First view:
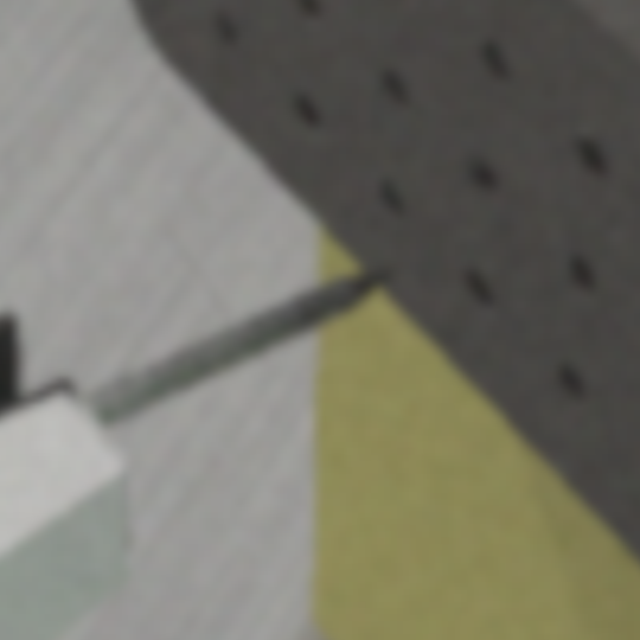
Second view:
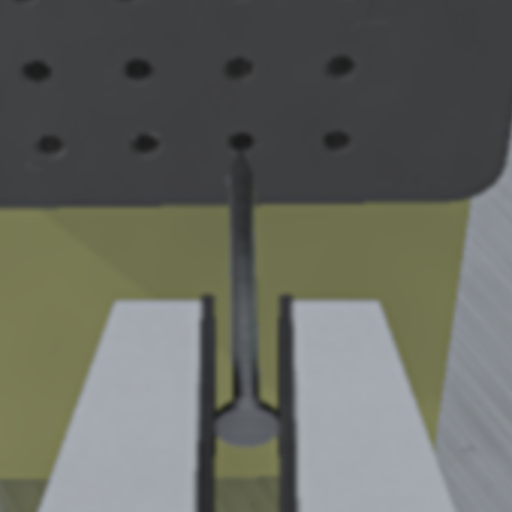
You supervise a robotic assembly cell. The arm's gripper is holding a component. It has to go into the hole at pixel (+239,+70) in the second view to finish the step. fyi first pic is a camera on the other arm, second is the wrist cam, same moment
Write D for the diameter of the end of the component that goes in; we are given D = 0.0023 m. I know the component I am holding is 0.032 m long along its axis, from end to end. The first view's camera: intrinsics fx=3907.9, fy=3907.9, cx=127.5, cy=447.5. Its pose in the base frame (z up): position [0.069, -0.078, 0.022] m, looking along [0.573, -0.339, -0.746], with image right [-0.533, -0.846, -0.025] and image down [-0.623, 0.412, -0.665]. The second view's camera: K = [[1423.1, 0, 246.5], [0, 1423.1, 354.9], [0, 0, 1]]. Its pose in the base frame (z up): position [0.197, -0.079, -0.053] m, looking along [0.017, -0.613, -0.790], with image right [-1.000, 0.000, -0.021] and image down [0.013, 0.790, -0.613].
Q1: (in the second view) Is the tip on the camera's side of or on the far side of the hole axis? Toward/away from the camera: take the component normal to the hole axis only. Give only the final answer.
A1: far side
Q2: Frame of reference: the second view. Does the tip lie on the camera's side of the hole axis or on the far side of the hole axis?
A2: far side
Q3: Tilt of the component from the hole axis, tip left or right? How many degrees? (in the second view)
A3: left, 1°
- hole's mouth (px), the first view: (484, 180)
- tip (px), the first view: (393, 271)
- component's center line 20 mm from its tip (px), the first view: (110, 404)
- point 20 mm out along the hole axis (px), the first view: (199, 316)
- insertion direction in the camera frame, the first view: [0.85, -0.41, 0.34]
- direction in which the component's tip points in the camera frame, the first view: [0.83, -0.40, 0.38]
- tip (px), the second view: (240, 150)
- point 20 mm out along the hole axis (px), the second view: (238, 229)
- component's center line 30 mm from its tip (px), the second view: (246, 408)
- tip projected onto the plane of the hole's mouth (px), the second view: (240, 103)
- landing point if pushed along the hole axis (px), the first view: (481, 229)
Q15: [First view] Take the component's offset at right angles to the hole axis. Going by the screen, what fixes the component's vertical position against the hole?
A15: Bring it higher
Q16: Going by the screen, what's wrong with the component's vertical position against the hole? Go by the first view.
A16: It's low
